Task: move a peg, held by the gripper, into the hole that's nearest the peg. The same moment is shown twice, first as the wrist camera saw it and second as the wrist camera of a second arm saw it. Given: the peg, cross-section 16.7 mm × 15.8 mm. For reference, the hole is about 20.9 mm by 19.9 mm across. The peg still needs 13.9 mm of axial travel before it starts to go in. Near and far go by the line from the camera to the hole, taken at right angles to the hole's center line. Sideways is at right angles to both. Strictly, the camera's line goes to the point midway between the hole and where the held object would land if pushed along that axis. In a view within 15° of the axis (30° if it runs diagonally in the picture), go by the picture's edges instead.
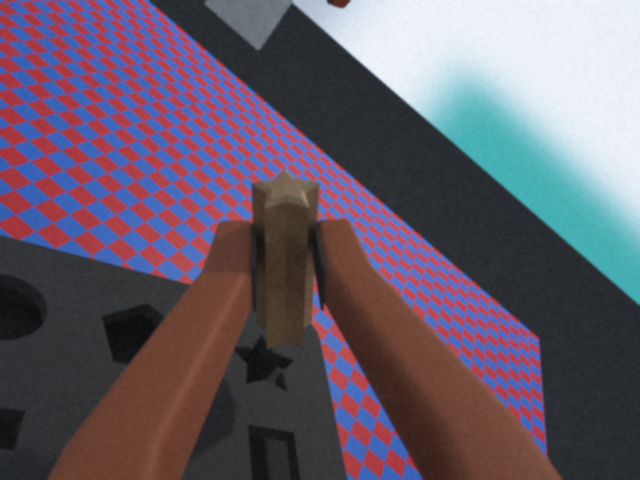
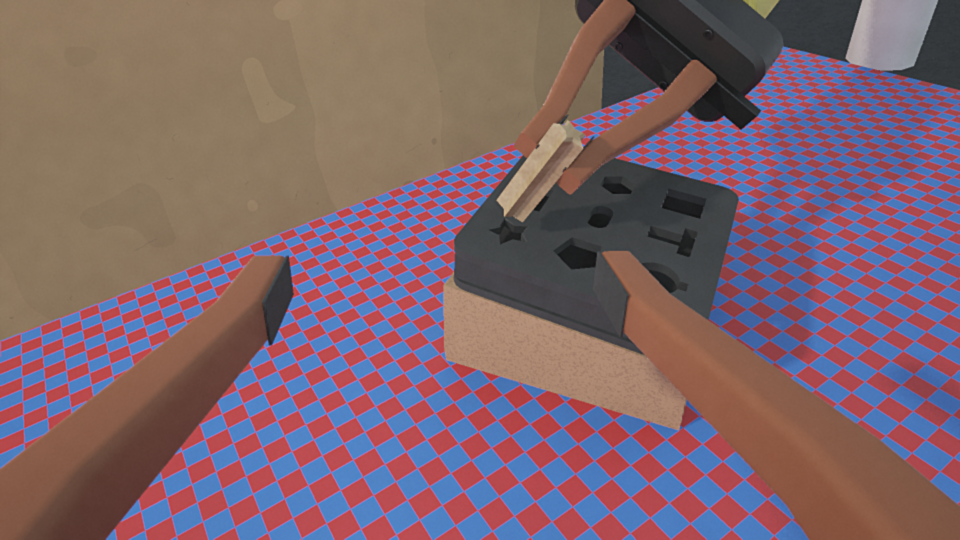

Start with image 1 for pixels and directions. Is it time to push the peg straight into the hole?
No. Swing the peg's rear end 21° right and 16° to the far side, pivoting on its tip. Roll it 4° counterclockwise, as seen from its rear end. Shift the peg 0.9 mm to the near side. Then guide it straight in.
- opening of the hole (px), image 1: x=264, y=362
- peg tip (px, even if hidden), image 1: x=284, y=331
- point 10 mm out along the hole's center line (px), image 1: x=278, y=342
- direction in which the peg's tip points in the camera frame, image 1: [-0.05, 0.75, 0.67]
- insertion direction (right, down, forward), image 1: [-0.48, 0.71, 0.52]
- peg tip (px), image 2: x=510, y=210
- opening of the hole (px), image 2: x=509, y=231
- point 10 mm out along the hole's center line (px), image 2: x=511, y=215
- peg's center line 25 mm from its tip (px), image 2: x=536, y=176
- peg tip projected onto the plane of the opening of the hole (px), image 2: x=508, y=232
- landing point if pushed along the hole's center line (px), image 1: x=264, y=360
